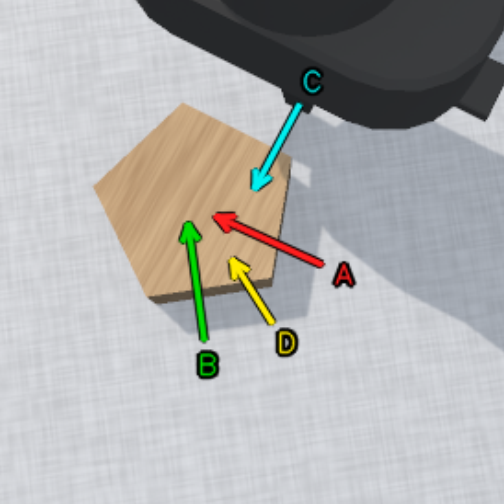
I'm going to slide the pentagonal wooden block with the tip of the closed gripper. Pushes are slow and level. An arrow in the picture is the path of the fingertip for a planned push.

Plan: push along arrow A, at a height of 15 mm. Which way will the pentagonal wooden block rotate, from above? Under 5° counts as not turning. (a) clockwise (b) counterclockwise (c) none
c
